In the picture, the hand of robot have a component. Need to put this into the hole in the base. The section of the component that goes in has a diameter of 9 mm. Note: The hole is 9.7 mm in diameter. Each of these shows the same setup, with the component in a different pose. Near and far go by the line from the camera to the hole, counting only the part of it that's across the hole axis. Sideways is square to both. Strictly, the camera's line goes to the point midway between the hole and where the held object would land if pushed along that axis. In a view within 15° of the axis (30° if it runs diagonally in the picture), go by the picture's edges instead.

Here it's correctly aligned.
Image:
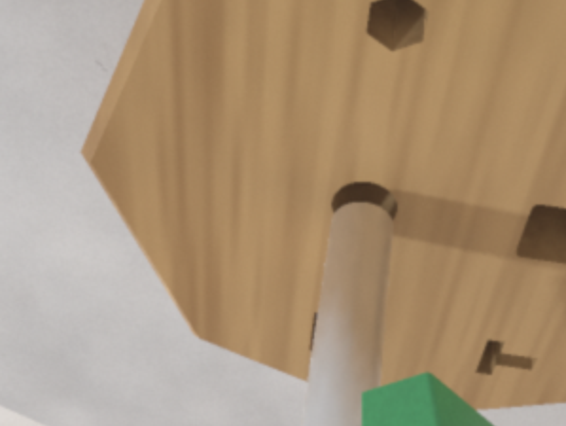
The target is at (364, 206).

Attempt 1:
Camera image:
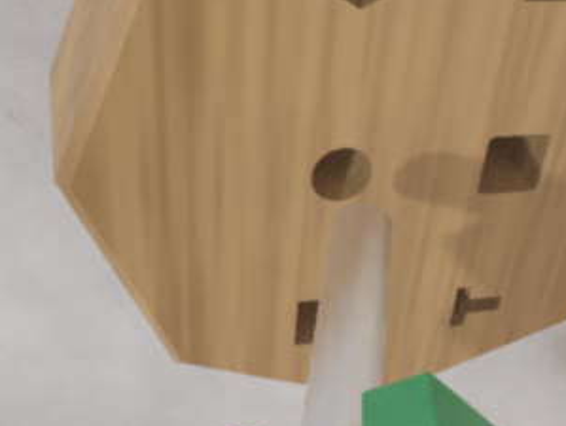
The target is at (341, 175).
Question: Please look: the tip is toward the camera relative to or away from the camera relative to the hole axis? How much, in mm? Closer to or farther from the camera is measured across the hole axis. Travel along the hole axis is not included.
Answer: 0 mm
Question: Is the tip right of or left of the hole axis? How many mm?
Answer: 0 mm

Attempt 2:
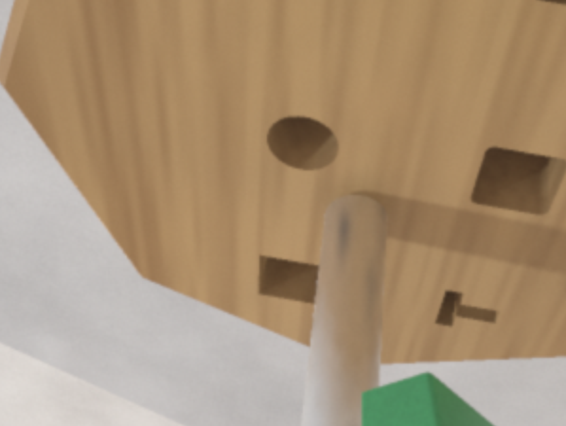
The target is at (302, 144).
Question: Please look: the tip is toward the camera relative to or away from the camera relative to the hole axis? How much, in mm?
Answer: 11 mm away
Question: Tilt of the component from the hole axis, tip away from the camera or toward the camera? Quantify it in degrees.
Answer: 3 degrees away
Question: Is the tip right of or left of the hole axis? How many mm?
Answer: 9 mm right

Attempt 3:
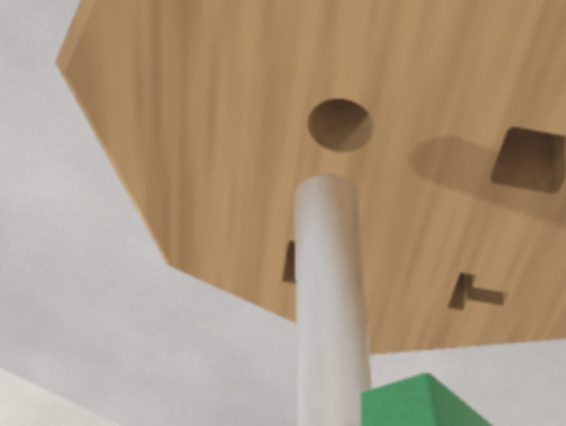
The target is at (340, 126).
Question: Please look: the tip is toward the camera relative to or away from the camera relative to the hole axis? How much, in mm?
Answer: 1 mm away
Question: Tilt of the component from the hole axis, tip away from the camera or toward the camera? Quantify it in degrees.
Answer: 10 degrees toward
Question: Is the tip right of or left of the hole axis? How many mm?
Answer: 1 mm left

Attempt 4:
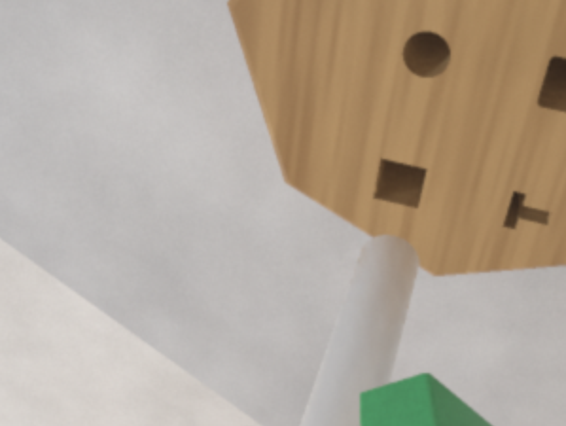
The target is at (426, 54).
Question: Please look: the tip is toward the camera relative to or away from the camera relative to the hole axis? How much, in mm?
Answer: 5 mm away
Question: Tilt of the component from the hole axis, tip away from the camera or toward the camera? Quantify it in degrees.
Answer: 0 degrees
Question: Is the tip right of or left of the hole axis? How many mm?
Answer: 5 mm right

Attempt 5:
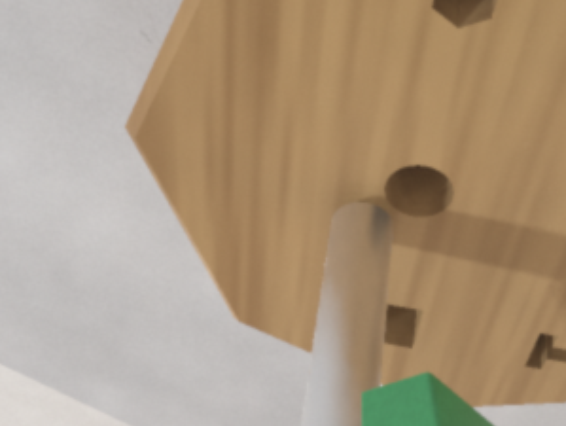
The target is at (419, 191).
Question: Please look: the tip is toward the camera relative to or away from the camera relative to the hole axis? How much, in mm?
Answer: 6 mm away
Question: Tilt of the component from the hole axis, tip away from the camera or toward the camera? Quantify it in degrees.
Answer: 2 degrees away
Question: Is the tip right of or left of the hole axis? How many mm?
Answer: 7 mm left
